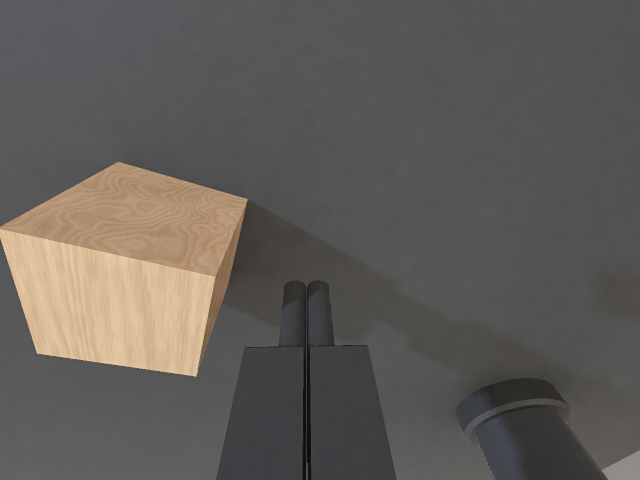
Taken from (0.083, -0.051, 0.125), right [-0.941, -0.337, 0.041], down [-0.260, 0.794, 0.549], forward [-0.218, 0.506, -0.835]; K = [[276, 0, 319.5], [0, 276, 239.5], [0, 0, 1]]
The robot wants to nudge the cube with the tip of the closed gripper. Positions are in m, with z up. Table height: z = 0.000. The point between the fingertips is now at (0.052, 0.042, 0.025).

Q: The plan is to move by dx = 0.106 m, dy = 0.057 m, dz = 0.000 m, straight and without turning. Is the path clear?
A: No

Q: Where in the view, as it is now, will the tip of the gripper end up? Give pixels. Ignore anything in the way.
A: (78, 327)

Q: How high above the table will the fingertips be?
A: 0.025 m
